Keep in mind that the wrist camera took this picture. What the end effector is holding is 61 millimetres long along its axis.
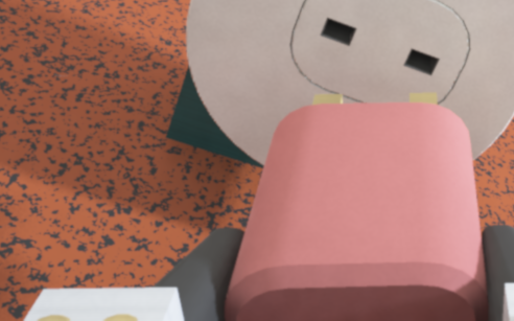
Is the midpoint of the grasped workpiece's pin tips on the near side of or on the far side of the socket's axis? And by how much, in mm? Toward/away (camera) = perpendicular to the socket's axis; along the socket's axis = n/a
far side, 7 mm
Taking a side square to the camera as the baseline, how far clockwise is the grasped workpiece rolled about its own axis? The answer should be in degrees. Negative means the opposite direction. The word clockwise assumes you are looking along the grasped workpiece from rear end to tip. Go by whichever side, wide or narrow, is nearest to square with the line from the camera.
-6
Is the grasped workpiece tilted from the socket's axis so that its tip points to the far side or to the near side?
near side
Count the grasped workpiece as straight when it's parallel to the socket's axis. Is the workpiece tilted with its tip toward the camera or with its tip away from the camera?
It's tilted 2° with its tip toward the camera.
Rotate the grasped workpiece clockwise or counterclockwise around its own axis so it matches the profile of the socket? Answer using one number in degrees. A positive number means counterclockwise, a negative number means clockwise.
-23
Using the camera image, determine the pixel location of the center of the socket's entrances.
(380, 47)
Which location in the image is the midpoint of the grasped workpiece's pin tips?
(376, 99)
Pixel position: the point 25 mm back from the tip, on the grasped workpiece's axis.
(370, 171)
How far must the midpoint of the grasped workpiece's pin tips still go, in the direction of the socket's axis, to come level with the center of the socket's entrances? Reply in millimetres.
13 mm
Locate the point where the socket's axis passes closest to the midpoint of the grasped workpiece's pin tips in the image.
(377, 74)
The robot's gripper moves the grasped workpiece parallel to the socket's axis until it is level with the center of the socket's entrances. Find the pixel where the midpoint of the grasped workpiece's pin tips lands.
(379, 70)
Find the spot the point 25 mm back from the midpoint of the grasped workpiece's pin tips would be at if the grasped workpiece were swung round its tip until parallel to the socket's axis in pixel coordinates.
(368, 167)
